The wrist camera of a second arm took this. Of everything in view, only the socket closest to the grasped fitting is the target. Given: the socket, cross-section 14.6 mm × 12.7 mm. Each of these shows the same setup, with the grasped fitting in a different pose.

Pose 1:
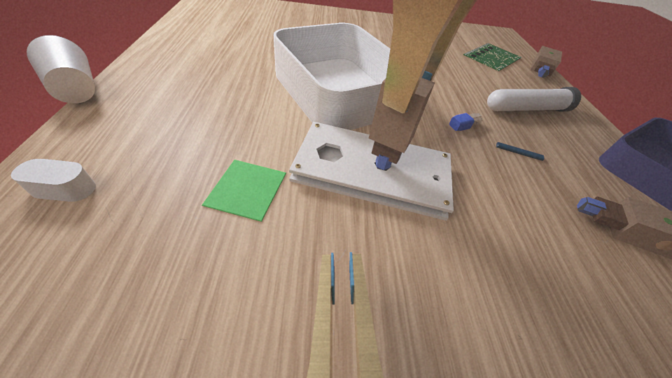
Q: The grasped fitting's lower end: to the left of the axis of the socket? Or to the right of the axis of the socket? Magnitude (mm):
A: 0 mm
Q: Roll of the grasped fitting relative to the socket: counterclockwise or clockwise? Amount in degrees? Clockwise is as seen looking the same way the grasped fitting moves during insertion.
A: Clockwise, 15 degrees
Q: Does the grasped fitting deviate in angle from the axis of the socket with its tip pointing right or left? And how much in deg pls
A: 0 degrees
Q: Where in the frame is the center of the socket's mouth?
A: (382,164)

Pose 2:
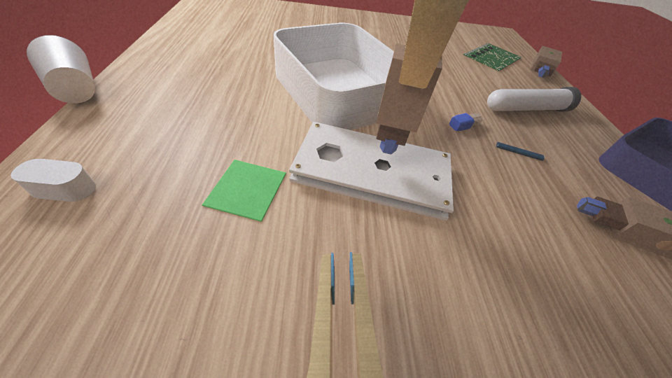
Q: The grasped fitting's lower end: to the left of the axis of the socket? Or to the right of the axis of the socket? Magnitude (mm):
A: 0 mm
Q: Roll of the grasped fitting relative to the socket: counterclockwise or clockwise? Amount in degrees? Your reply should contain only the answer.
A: 0 degrees
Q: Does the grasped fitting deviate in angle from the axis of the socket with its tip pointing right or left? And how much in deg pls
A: 0 degrees
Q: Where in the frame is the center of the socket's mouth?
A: (382,164)

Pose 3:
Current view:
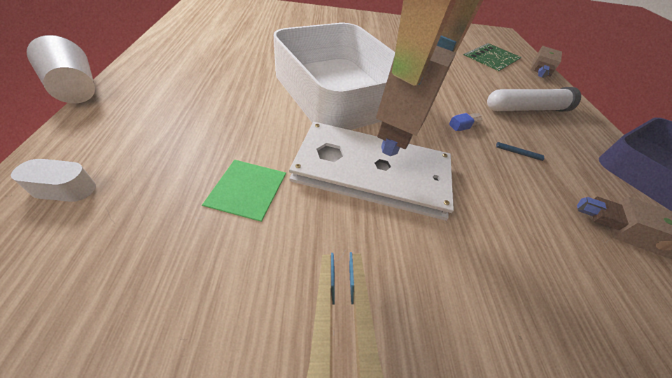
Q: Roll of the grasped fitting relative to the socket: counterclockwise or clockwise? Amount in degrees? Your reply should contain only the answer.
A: Clockwise, 15 degrees
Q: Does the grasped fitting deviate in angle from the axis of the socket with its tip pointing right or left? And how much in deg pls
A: Left, 2 degrees
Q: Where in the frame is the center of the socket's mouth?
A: (382,164)

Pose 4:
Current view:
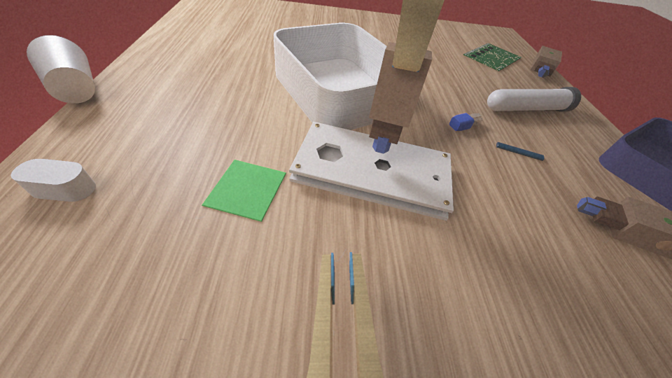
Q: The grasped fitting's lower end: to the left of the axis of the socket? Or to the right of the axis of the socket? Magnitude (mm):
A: Left, 6 mm
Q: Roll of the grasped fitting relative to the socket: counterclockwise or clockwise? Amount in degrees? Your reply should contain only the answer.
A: Clockwise, 2 degrees
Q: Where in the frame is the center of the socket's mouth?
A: (382,164)

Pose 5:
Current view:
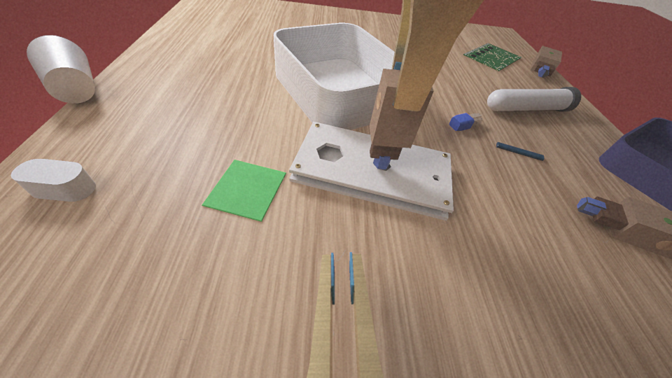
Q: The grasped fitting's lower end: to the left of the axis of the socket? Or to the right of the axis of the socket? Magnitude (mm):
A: Left, 2 mm
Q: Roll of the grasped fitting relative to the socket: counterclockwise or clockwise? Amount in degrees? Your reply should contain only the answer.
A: Counterclockwise, 13 degrees
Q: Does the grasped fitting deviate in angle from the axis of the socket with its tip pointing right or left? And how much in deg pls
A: 0 degrees
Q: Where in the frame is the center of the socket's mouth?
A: (382,164)

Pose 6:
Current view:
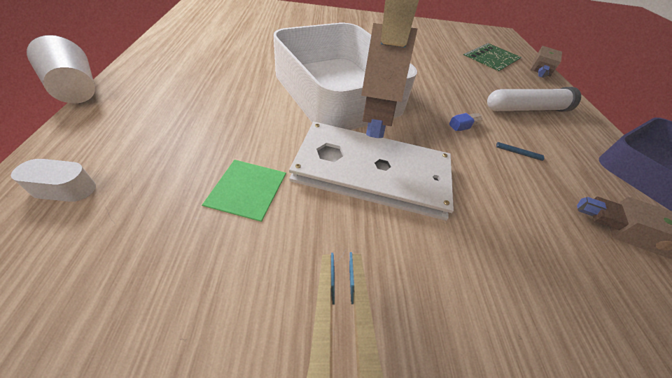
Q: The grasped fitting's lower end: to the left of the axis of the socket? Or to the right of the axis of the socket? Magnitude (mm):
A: Left, 13 mm
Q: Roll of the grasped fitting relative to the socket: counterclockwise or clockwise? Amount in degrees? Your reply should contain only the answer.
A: Clockwise, 2 degrees
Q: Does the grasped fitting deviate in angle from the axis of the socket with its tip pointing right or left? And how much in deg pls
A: Right, 5 degrees
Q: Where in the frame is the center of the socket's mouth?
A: (382,164)

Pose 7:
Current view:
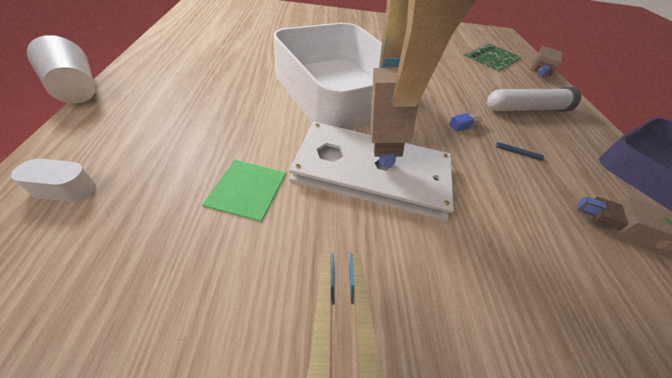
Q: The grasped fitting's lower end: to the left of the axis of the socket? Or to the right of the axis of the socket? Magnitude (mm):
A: Right, 3 mm
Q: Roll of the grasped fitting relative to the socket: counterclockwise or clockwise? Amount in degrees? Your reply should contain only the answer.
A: Counterclockwise, 11 degrees
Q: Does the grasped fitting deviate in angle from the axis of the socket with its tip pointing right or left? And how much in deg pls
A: Right, 9 degrees
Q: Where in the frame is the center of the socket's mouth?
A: (382,164)

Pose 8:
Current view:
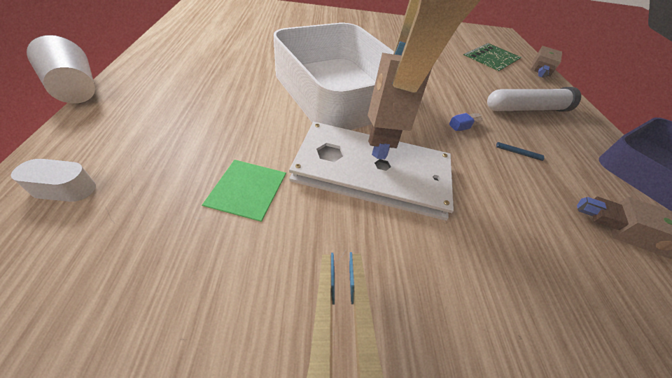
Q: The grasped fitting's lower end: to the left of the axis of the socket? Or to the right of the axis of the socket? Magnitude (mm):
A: Left, 5 mm
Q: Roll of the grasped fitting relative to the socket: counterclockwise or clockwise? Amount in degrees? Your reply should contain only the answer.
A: Counterclockwise, 18 degrees
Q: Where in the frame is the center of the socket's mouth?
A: (382,164)
